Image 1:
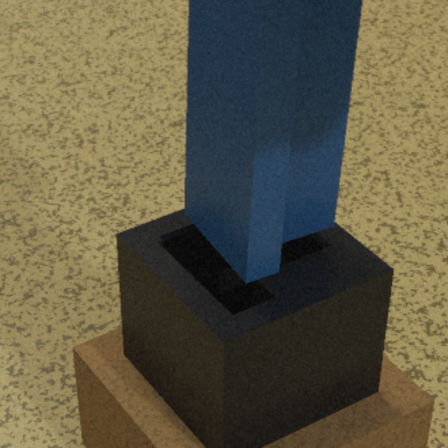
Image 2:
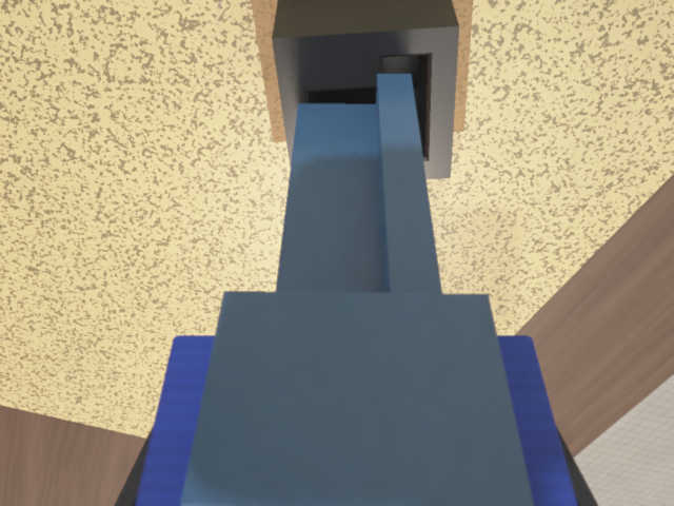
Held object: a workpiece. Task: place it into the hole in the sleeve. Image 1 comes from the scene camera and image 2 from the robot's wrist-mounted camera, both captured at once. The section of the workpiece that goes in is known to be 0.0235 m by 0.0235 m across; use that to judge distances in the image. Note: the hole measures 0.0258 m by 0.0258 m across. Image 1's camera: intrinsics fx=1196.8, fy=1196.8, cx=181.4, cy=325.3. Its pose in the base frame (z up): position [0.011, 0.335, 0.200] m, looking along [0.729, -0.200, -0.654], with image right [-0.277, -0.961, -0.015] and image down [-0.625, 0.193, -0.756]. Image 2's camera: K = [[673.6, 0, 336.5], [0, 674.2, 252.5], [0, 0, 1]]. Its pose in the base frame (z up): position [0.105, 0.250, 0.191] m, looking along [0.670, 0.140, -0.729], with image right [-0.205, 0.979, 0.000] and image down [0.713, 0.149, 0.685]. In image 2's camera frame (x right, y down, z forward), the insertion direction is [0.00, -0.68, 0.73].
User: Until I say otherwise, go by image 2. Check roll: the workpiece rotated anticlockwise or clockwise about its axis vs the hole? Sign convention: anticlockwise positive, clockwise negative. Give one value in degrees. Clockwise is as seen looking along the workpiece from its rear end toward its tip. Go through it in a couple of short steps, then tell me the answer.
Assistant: Across its tip, its midline runs from [302, 121] to [403, 122]
Matched to the hole, that would run from [302, 124] to [404, 119]
So it's rolled about 4° clockwise
Final answer: -4
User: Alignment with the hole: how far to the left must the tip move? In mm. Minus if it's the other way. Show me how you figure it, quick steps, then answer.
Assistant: Tip at [352, 122], hole at [368, 114]
Gap along the axis ≈ 3.2 mm
Pushed straight in, it lands at [352, 114]
Its miss has a component of 15.7 px to the left
Scale that way ≈ 4.52 px/mm
Offset = 15.7 / 4.52 = 3.5 mm
Final answer: -3.5
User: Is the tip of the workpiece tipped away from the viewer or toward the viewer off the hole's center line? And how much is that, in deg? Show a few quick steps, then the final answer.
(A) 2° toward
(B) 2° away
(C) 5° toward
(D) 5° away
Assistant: If it were straight, the workpiece would be seen about 32° from end-on
It's seen about 30° from end-on
Its rear end leans 32 - 30 = 2° toward the viewer, so its tip points away from the viewer
Final answer: B
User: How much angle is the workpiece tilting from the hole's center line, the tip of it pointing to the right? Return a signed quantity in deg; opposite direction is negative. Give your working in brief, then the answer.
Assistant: Tip at [352, 122]
50 mm back along its center line: [353, 280]
If it were straight, that would be at [358, 288]
The difference has a component of 4.4 px to the left
At about 6.13 px/mm, that's 4.4 / 6.13 = 0.7 mm
Its rear end leans asin(0.7 / 50) = 1° that way, so its tip points to the right
Final answer: 1
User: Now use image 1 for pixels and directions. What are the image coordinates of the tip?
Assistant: [268, 232]
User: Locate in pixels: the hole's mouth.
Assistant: [252, 251]
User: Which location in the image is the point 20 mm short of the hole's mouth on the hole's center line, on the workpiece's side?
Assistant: [254, 162]
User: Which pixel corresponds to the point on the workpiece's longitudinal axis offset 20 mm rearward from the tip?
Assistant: [275, 143]
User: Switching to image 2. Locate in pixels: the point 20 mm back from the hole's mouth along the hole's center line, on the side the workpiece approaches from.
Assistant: [371, 167]
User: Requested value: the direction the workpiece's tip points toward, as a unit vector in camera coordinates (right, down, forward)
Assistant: [0.02, -0.66, 0.75]
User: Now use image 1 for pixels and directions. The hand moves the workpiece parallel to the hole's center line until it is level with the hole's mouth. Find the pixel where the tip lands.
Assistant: [267, 245]
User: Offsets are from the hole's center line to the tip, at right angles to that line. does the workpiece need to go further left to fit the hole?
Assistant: yes
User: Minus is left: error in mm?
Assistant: 2.9 mm
